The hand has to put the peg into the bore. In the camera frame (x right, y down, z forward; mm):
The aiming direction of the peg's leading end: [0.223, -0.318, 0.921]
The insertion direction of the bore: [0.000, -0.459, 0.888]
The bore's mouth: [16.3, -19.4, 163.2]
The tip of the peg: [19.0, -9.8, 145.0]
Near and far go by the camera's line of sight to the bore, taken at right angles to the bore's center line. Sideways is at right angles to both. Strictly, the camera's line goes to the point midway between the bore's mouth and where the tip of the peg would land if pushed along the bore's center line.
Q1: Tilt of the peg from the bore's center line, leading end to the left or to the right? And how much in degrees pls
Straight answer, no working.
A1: 10 degrees right

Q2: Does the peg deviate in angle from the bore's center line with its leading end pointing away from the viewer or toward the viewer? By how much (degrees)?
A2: 12 degrees away

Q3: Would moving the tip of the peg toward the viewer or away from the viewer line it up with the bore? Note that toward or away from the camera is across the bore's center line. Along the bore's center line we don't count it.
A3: Toward

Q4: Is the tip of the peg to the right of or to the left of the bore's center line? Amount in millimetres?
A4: 3 mm right
